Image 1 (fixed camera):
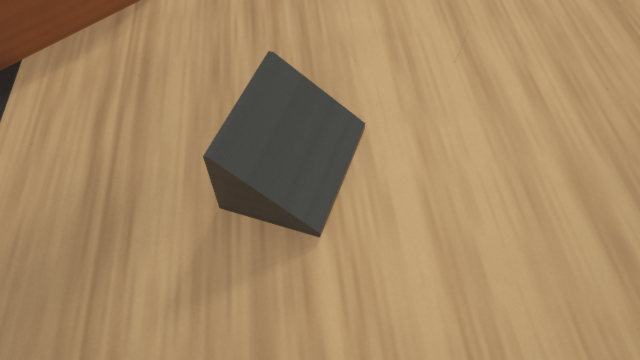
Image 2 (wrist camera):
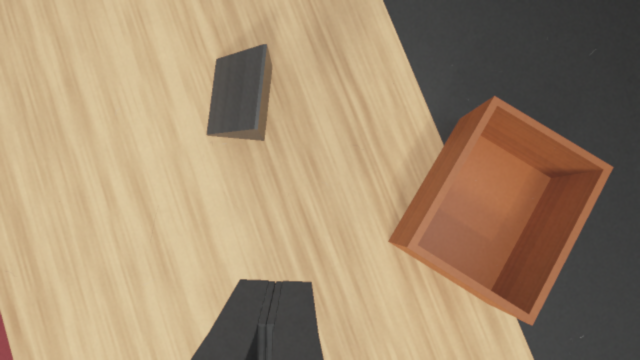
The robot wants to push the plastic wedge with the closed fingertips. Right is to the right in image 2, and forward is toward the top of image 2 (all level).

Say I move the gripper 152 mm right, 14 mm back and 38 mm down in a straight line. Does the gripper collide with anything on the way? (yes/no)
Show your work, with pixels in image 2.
Path of the gripper's tip: [275, 307] to [621, 314]
Height above the table: 103 mm to 66 mm
Nothing is in the way.
Answer: no
